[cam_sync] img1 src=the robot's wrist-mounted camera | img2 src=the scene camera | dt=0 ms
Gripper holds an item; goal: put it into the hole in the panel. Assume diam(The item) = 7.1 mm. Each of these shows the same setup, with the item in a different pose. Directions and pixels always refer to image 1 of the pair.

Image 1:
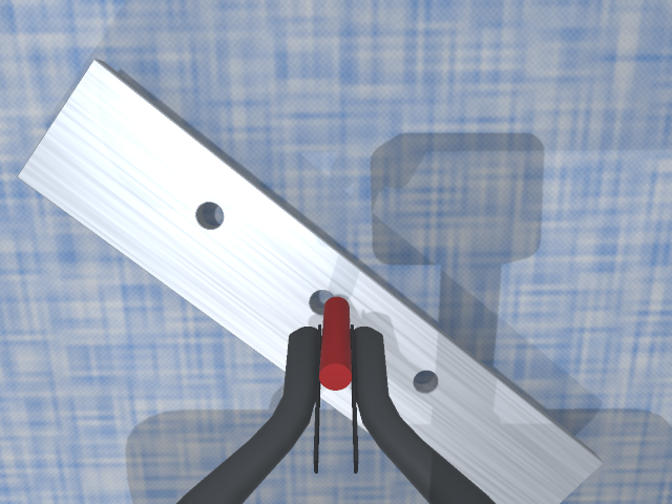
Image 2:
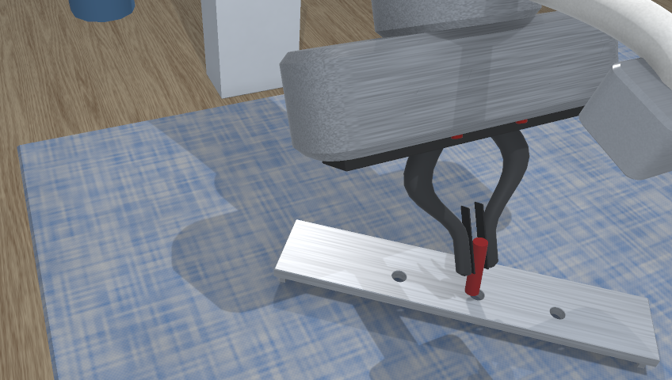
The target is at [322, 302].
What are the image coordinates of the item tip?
[336, 307]

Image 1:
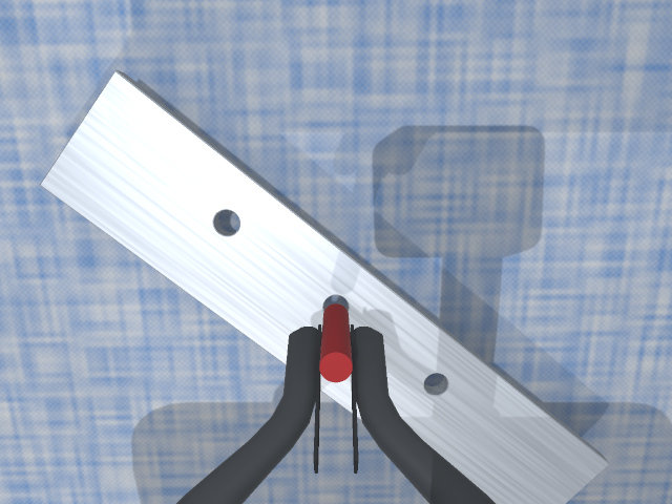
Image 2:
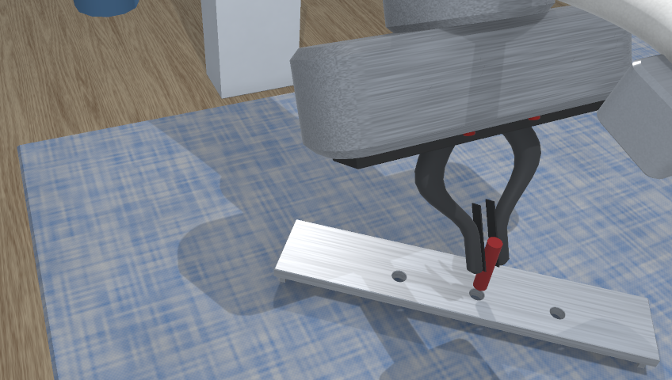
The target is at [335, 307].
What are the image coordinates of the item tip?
[335, 315]

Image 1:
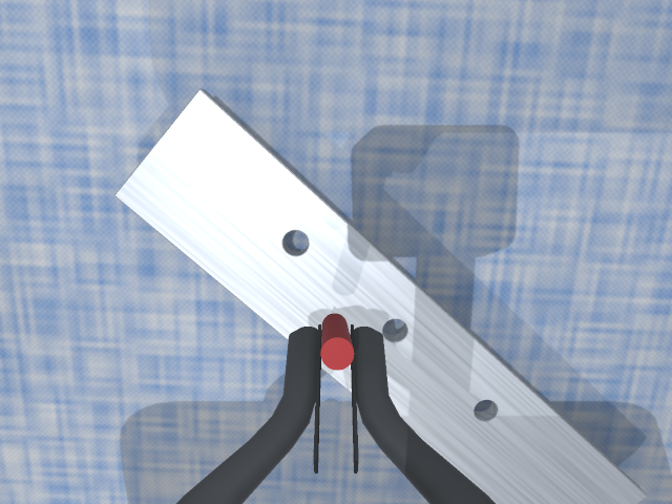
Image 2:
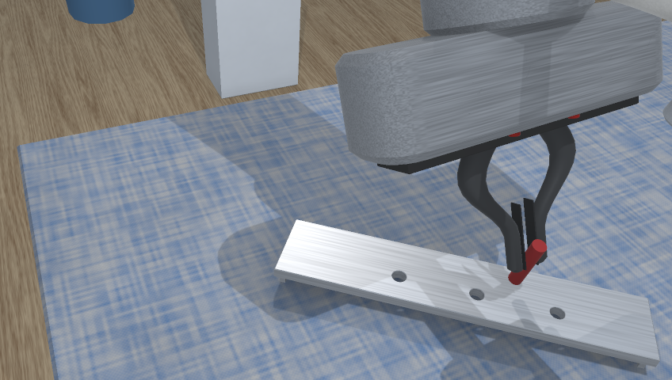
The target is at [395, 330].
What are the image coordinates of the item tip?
[334, 325]

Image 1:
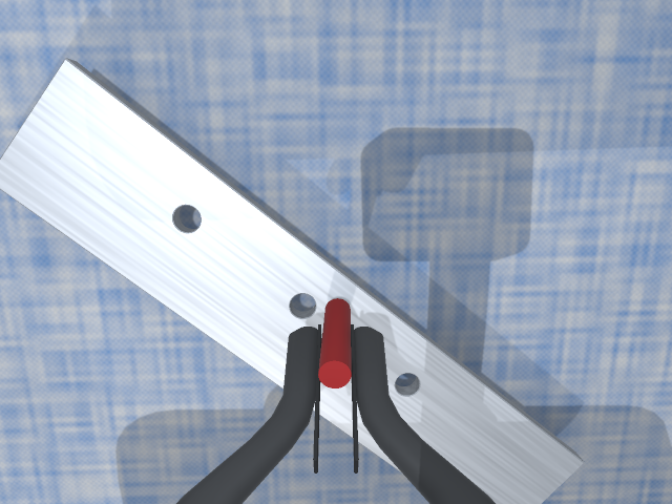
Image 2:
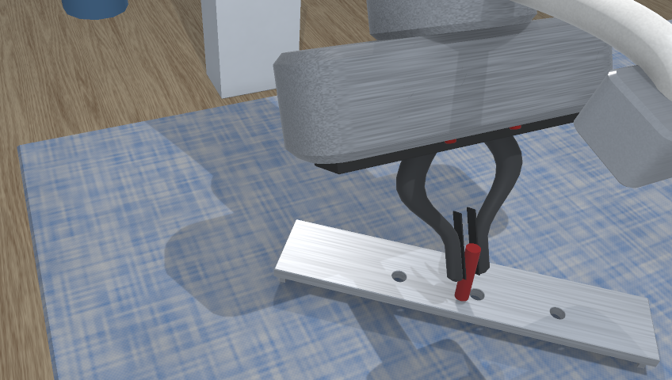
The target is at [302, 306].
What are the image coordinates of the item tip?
[337, 309]

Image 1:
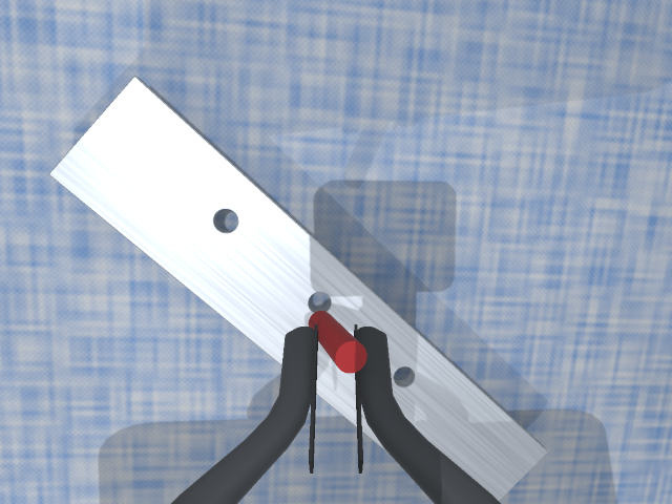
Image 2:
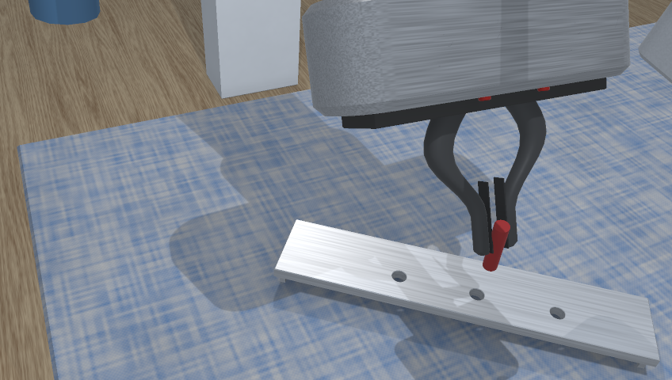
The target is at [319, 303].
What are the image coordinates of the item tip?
[320, 323]
